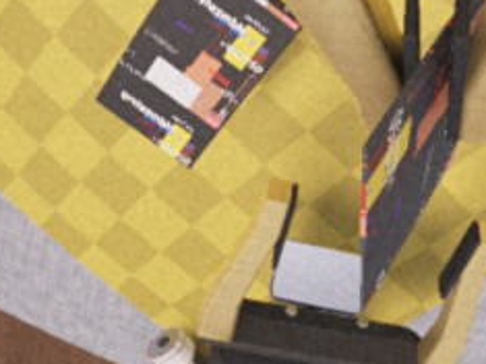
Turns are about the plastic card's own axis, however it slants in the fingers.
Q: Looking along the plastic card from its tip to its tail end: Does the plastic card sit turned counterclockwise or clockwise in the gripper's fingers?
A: Counterclockwise
